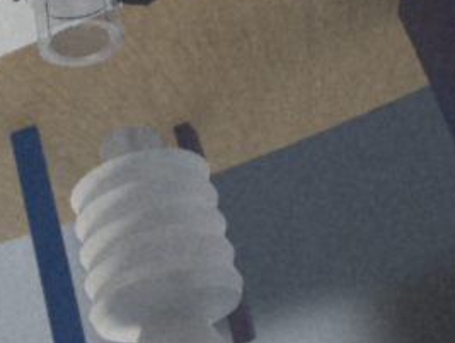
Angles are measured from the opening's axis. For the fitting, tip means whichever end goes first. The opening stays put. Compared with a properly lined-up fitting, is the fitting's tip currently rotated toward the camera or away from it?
The tip is rotated 11° away from the camera.

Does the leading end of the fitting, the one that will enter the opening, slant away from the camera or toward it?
away

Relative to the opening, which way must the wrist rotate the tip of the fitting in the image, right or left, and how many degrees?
Right, 4 degrees

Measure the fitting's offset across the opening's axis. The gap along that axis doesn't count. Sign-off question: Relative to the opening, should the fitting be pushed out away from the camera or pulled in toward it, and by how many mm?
In toward the camera, 4.3 mm

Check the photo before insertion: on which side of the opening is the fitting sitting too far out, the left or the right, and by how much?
The right, 5.1 mm

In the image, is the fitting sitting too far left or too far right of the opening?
Right

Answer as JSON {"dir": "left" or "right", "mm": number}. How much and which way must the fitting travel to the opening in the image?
{"dir": "left", "mm": 5.1}
